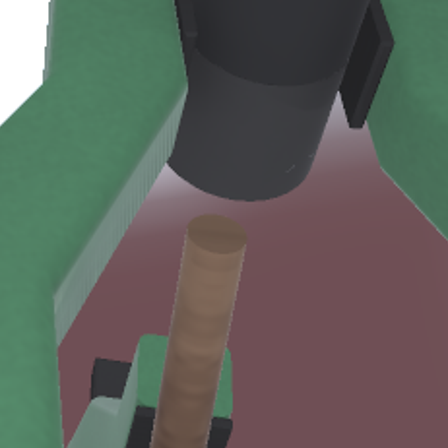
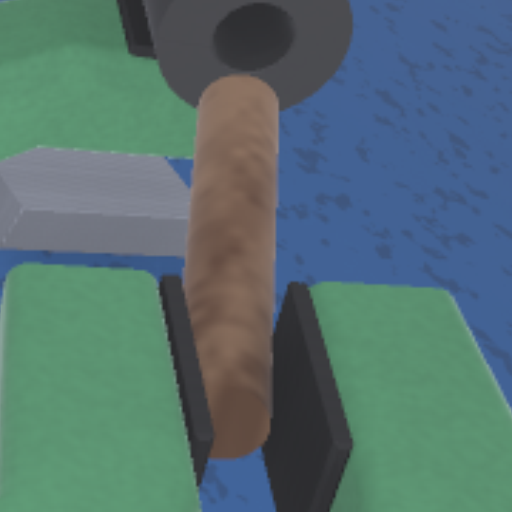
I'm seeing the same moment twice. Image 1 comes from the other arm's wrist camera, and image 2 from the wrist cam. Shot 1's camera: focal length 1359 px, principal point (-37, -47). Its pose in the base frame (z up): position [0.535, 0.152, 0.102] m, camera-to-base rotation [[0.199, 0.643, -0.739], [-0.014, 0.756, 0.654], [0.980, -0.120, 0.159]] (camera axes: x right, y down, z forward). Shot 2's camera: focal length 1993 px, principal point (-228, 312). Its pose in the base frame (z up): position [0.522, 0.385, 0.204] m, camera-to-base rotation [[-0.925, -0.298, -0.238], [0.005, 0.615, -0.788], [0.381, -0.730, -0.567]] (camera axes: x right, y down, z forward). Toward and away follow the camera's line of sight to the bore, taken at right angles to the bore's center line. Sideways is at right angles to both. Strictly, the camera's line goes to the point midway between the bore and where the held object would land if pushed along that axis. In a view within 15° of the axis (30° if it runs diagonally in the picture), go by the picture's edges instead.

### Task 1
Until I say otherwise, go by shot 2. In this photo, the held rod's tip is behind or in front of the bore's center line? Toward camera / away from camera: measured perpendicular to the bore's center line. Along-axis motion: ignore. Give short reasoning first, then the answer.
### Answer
Shot 2: tip at (238, 109), bore at (254, 38)
Shot 1: tip at (216, 233), bore at (232, 138)
Let g be the gap along the axis, d the offset away from shot 2's camera, and s the offset to the right in shot 2
s ≈ -2.6 mm
In shot 2 it looks 4.6 mm out along the axis: 0.57 g + 0.82 d + 0.01 s = 4.6
In shot 1 it looks 9.4 mm out along the axis: 0.7 g - 0.16 d - 0.7 s = 9.4
Solving: g = 10.5 mm, d = -1.6 mm
Answer: In front
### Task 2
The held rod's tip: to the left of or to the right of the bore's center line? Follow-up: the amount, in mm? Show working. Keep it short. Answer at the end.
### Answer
Tip at (238, 109), bore at (254, 38)
Gap along the axis ≈ 10.5 mm
Pushed straight in, it lands at (216, 32)
Its miss has a component of 33.9 px to the left
Scale that way ≈ 13.19 px/mm
Offset = 33.9 / 13.19 = 2.6 mm
Answer: 2.6 mm left
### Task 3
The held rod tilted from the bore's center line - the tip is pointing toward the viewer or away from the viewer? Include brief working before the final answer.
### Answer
If it were straight, the held rod would be seen about 37° from end-on
It's seen about 31° from end-on
Its rear end leans 37 - 31 = 6° toward the viewer, so its tip points away from the viewer
Answer: Away
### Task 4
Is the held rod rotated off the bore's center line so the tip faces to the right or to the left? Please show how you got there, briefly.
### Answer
Tip at (238, 109)
30 mm back along its center line: (224, 358)
If it were straight, that would be at (315, 383)
The difference has a component of 79.8 px to the left
At about 16.34 px/mm, that's 79.8 / 16.34 = 4.9 mm
Its rear end leans asin(4.9 / 30) = 9° that way, so its tip points to the right
Answer: Right
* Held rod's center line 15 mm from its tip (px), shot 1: (196, 346)
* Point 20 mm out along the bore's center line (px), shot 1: (195, 267)
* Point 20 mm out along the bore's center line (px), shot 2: (301, 193)
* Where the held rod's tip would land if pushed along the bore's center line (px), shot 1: (237, 162)
